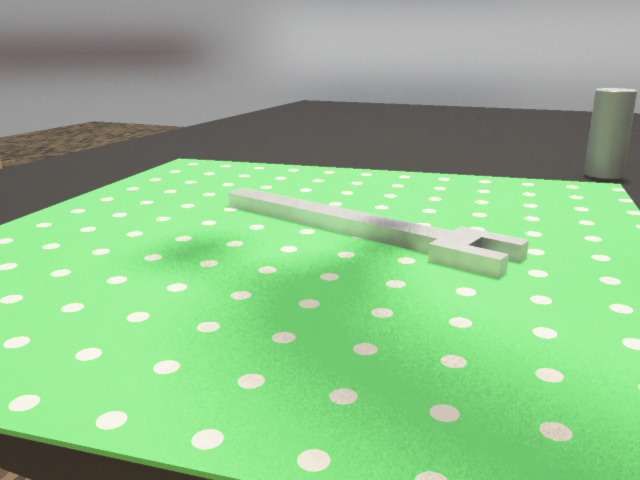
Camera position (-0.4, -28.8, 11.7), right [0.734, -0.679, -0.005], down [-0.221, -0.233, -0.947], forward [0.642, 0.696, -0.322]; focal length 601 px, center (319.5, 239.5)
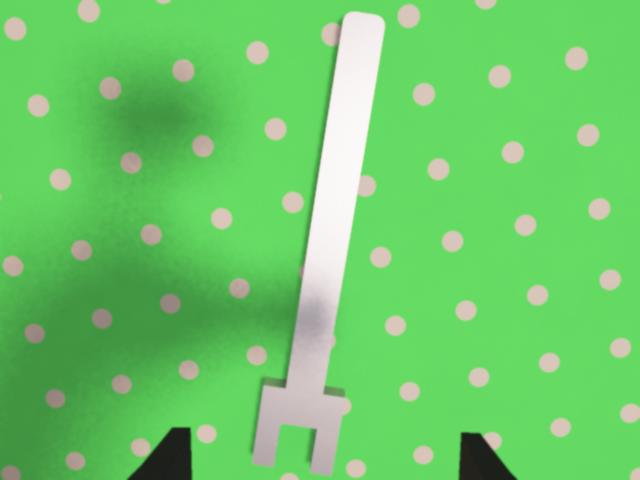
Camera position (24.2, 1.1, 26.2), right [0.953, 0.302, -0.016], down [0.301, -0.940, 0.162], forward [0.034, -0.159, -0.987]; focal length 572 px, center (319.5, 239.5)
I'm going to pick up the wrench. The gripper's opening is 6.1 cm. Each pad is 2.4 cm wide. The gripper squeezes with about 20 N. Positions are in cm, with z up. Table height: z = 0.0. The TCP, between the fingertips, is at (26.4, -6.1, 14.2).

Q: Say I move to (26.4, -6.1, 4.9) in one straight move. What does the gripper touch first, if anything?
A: Nothing
